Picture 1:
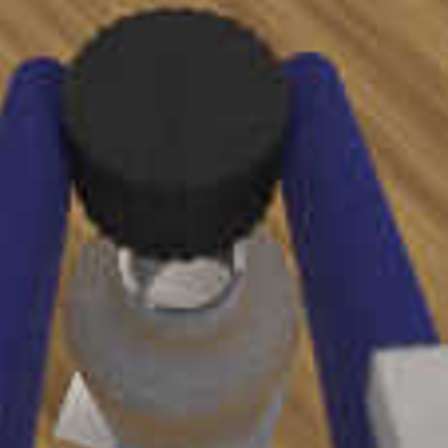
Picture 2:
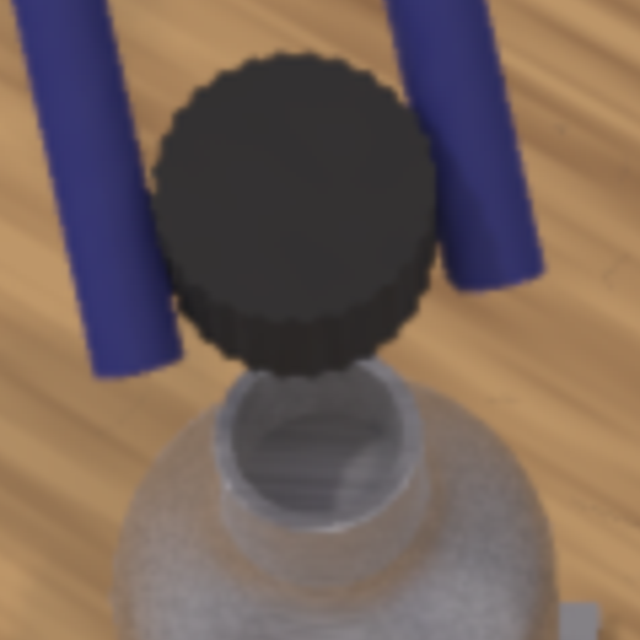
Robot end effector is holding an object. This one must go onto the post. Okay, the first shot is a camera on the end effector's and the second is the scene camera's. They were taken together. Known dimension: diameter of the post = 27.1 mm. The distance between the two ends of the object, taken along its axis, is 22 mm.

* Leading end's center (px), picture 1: (175, 173)
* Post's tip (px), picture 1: (181, 256)
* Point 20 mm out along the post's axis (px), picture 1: (180, 223)
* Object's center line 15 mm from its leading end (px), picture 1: (175, 117)
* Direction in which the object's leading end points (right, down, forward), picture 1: [-0.03, 0.67, 0.74]
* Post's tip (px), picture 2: (317, 433)
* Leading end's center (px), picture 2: (299, 245)
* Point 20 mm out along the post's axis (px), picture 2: (308, 362)
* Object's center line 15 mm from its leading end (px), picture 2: (295, 203)
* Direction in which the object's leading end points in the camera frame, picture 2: [0.01, 0.46, 0.89]
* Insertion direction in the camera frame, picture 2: [0.04, 0.60, 0.80]
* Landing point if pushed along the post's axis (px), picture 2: (320, 422)
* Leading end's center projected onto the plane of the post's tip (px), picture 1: (177, 263)
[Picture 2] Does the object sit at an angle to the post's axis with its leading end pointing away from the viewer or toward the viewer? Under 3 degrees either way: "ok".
Away
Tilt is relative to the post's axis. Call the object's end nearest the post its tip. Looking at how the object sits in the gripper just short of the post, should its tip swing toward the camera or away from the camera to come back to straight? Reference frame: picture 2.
Its tip should swing 10° toward the camera.
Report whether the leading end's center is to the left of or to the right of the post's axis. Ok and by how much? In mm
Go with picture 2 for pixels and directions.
0.6 mm right
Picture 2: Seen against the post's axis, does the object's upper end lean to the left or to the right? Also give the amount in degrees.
0 degrees
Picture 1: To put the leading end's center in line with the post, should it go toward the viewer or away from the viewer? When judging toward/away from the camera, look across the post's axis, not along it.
Away
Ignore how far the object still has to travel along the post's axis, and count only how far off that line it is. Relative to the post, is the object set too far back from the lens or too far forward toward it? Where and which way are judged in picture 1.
Too far forward toward the lens, 1.5 mm.
